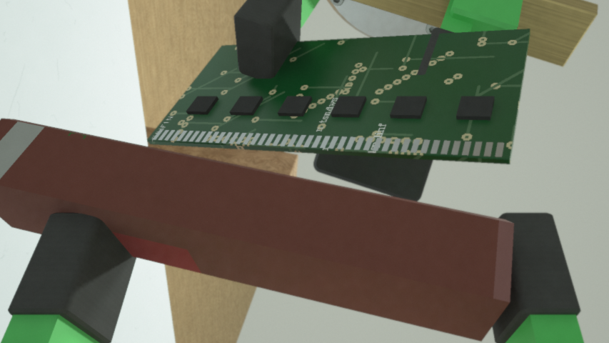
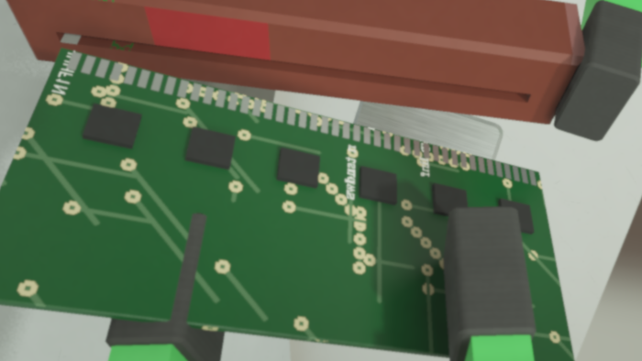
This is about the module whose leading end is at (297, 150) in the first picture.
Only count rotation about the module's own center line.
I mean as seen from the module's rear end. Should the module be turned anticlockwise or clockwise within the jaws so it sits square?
Anticlockwise
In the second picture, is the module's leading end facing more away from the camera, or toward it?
Away
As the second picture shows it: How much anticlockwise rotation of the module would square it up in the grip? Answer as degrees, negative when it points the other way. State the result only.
24
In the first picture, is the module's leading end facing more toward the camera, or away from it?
Toward
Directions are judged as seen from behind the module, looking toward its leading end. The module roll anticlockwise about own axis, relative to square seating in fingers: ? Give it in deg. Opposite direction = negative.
-24
